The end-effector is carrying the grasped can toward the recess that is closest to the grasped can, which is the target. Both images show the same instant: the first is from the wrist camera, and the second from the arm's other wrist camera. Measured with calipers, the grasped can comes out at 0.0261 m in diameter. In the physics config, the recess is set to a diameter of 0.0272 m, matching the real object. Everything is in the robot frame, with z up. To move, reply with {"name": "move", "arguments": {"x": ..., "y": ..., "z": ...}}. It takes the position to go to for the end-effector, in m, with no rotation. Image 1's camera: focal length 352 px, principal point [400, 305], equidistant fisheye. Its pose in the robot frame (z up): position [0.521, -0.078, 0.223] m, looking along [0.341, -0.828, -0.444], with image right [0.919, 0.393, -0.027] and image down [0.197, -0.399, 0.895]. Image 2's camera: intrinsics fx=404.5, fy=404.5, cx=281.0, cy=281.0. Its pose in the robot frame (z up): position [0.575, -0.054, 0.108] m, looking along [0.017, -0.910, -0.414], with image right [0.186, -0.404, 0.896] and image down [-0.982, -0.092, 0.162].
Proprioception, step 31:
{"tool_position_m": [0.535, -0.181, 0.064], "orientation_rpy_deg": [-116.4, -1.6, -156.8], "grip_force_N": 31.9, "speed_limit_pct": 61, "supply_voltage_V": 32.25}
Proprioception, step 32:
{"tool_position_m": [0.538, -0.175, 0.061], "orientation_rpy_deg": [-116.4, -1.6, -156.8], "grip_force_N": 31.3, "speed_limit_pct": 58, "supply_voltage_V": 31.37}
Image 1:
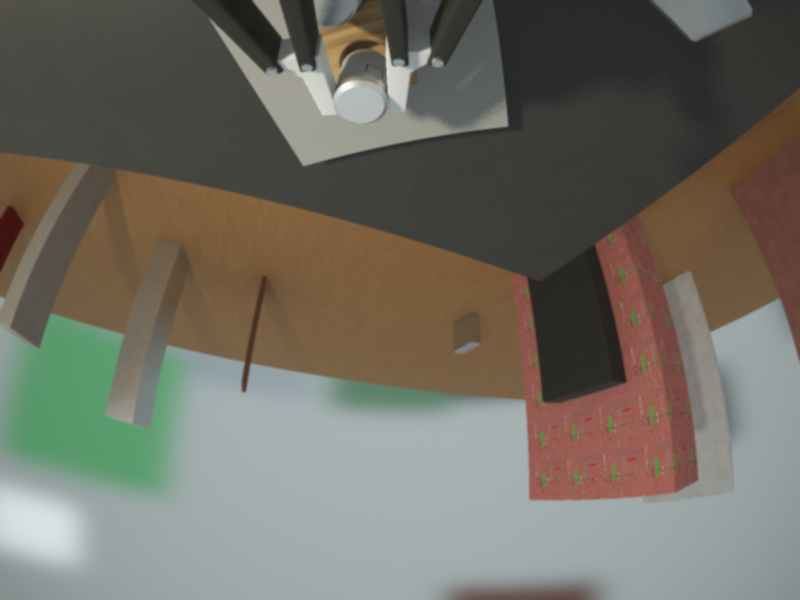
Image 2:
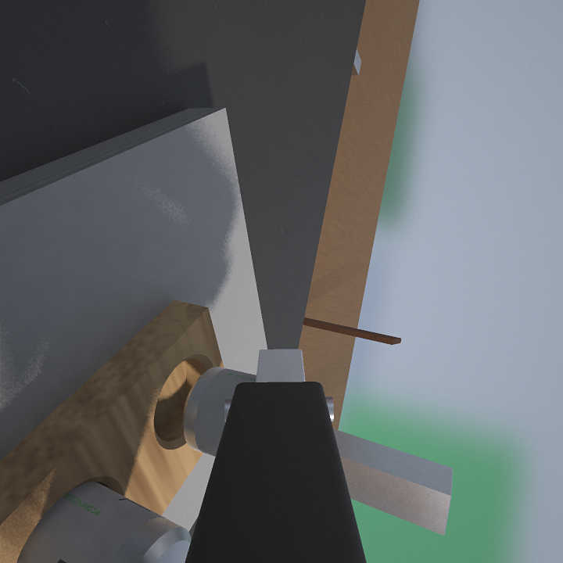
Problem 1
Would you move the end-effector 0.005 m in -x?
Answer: {"name": "move", "arguments": {"x": 0.533, "y": -0.175, "z": 0.061}}
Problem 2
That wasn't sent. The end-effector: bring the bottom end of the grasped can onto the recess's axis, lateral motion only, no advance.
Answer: {"name": "move", "arguments": {"x": 0.538, "y": -0.175, "z": 0.061}}
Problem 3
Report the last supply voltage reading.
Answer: 31.37 V
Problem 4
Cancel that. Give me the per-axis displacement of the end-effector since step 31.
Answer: [0.003, 0.006, -0.003]
